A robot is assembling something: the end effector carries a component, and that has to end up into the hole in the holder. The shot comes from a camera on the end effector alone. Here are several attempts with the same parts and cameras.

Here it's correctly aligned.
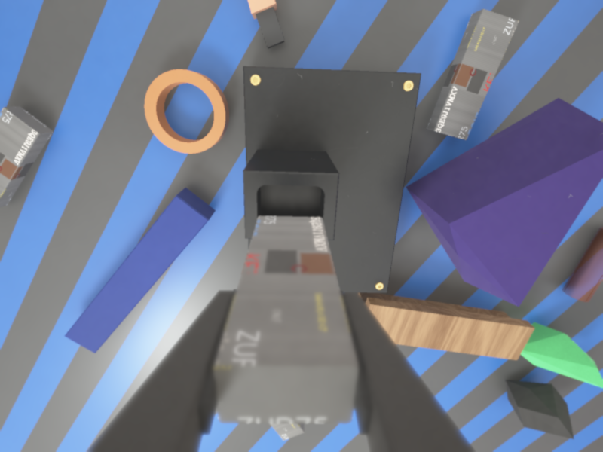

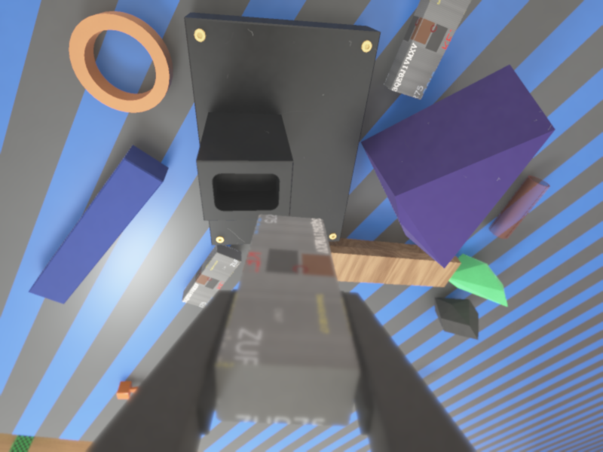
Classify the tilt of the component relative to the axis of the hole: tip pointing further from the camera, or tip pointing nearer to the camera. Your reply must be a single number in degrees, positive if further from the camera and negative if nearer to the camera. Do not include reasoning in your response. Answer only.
17

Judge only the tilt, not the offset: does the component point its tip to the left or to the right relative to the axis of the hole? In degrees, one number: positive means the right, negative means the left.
6

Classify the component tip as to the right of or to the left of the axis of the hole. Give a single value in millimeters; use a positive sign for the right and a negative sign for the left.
12.6

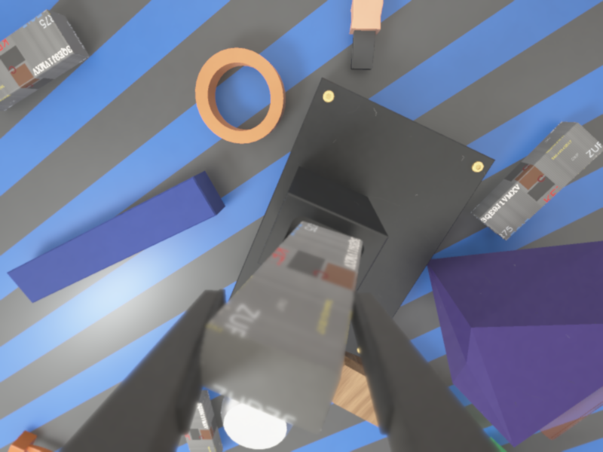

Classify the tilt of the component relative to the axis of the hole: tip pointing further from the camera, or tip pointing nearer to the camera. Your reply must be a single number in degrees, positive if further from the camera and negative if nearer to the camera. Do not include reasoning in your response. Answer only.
5

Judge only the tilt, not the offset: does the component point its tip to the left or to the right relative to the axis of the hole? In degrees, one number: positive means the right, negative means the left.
9

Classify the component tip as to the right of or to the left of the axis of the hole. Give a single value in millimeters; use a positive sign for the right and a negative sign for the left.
1.7

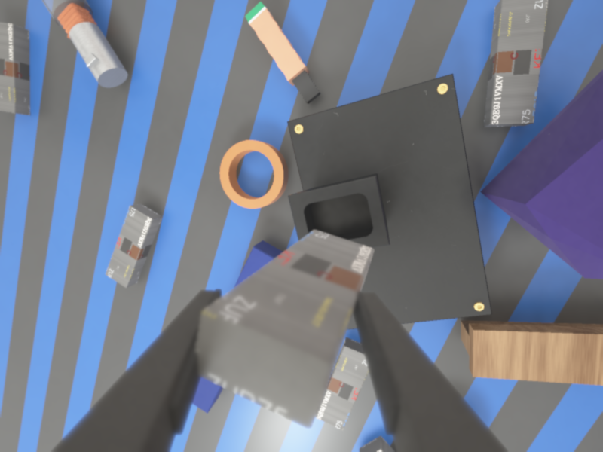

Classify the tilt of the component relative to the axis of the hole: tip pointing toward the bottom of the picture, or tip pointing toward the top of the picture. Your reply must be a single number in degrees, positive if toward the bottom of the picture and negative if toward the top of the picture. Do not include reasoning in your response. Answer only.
-1

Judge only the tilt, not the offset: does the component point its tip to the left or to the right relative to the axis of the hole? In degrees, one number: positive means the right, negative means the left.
5

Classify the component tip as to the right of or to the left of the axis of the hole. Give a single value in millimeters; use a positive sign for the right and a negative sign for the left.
3.7

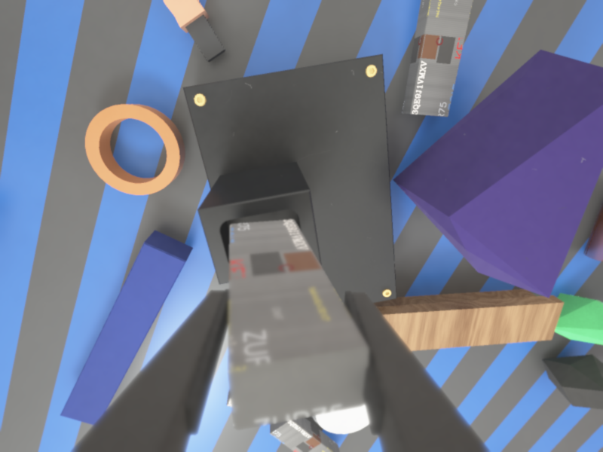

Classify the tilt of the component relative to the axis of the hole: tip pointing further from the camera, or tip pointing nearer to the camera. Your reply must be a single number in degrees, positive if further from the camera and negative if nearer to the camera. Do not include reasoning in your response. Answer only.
2

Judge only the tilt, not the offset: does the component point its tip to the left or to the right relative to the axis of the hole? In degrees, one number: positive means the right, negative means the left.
-6

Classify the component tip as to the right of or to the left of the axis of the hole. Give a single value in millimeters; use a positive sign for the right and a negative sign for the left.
0.3

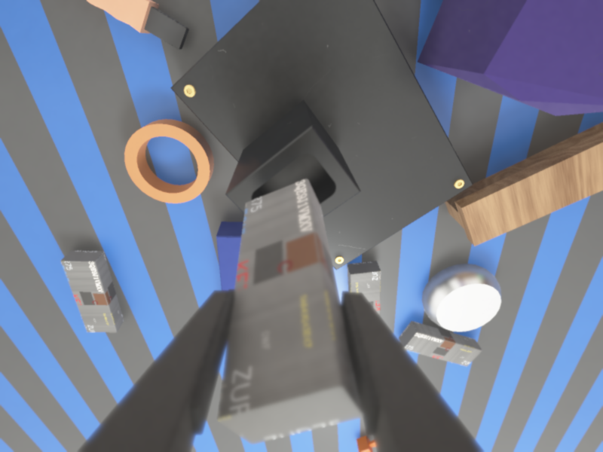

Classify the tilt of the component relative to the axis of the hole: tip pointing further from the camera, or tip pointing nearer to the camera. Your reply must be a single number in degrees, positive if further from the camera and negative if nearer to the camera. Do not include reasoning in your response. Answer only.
-8

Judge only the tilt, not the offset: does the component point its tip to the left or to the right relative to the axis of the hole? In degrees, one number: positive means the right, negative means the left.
-1

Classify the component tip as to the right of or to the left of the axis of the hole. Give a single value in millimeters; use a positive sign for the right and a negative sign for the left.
-2.9
